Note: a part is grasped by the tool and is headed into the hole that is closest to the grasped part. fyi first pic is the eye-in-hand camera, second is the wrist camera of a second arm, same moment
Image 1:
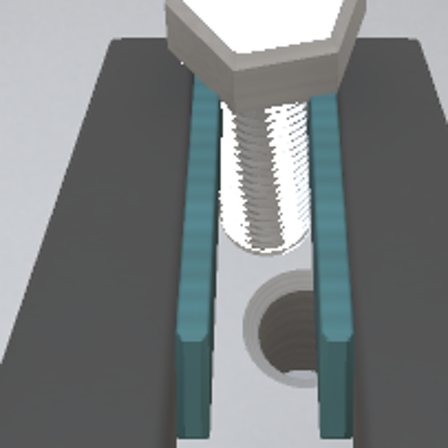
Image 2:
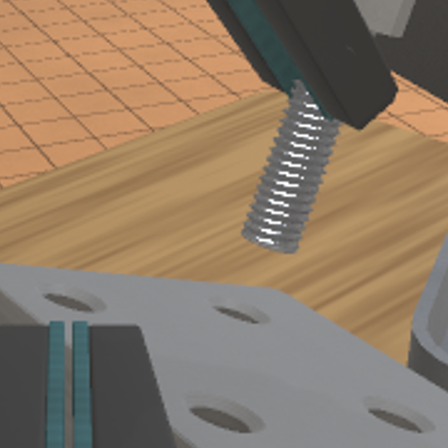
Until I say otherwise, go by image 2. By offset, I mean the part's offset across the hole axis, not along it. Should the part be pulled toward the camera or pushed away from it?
pulled

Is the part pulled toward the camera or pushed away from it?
pushed

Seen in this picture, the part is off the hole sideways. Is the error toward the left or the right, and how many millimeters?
Toward the left, 1.9 mm

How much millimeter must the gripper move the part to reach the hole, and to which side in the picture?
1.9 mm to the right

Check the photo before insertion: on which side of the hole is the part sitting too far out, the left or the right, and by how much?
The left, 1.9 mm
